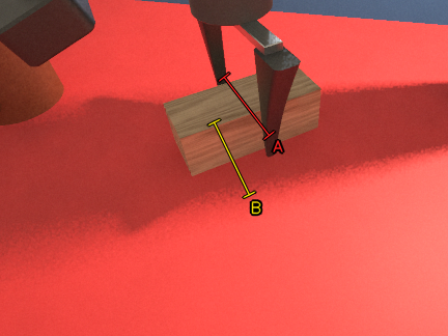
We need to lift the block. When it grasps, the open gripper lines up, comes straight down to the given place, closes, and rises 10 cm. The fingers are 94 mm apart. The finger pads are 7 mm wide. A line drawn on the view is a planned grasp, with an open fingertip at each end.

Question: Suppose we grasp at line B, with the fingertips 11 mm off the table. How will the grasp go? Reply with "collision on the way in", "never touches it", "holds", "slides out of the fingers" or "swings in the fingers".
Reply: collision on the way in
